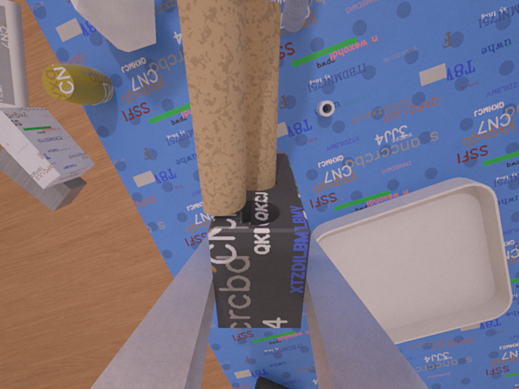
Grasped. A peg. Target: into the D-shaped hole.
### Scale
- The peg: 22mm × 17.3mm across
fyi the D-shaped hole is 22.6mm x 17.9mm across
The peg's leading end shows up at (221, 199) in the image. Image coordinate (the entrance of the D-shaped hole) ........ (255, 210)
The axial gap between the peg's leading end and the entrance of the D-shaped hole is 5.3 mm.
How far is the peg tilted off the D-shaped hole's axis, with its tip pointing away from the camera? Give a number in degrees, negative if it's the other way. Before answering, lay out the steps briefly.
If it were straight, the peg would be seen about 62° from end-on
It's seen about 53° from end-on
Its tail end leans 62 - 53 = 9° towards the camera, so its tip points away from the camera
Answer: 9
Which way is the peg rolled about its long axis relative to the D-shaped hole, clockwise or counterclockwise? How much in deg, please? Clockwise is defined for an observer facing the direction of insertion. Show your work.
Across its tip, its midline runs from (202, 199) to (240, 200)
Matched to the D-shaped hole, that would run from (202, 199) to (240, 200)
So it's rolled about 0°
Answer: 0 degrees
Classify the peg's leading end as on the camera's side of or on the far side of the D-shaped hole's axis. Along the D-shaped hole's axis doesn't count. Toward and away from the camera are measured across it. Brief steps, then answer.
Tip at (221, 199), D-shaped hole at (255, 210)
Gap along the axis ≈ 5.3 mm
Pushed straight in, it lands at (222, 210)
Its miss has a component of 1.8 px away from the camera
Scale that way ≈ 1.11 px/mm
Offset = 1.8 / 1.11 = 1.6 mm
Answer: Far side
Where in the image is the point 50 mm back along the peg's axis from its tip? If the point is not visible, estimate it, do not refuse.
(212, 80)
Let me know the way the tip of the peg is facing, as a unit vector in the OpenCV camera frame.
[-0.03, 0.81, 0.58]
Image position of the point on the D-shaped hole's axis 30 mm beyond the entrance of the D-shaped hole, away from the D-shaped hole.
(254, 145)
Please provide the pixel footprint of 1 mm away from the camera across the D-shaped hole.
1.1
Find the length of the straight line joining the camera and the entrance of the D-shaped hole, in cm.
11.8 cm
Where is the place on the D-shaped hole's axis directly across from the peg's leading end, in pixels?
(255, 200)
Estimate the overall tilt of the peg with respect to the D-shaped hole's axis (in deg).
9 degrees
